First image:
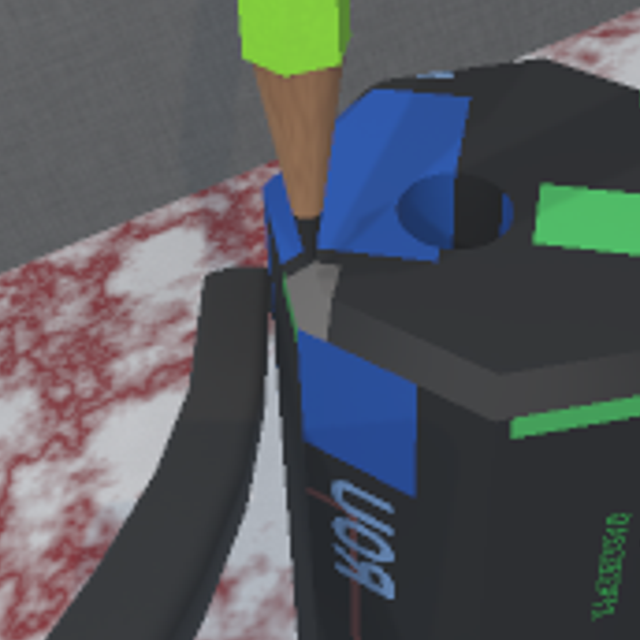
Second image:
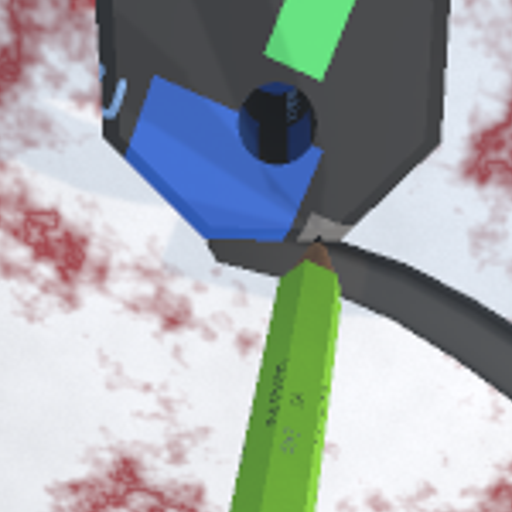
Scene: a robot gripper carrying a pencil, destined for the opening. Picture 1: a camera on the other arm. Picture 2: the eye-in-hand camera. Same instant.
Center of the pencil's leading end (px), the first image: x=310, y=257
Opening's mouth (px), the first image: x=455, y=210
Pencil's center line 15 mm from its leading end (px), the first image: x=300, y=105
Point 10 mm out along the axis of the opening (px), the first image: x=458, y=121
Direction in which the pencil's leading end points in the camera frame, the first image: [0.04, 0.83, 0.55]
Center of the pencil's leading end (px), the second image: x=319, y=239
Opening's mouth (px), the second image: x=277, y=124
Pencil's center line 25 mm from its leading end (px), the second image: x=307, y=308
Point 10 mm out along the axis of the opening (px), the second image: x=277, y=147
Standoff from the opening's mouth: 3 mm
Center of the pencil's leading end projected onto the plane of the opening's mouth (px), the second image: x=318, y=233
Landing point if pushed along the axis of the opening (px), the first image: x=311, y=279
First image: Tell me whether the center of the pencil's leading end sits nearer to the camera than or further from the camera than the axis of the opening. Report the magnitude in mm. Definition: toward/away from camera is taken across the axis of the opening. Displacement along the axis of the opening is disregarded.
9 mm nearer
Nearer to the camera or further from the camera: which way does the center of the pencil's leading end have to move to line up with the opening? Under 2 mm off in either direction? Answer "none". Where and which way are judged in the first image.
Further
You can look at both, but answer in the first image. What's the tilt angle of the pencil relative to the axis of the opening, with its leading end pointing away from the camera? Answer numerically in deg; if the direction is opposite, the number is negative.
-5
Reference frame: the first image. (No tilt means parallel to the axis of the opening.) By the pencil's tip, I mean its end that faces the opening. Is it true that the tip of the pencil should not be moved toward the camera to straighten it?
Yes
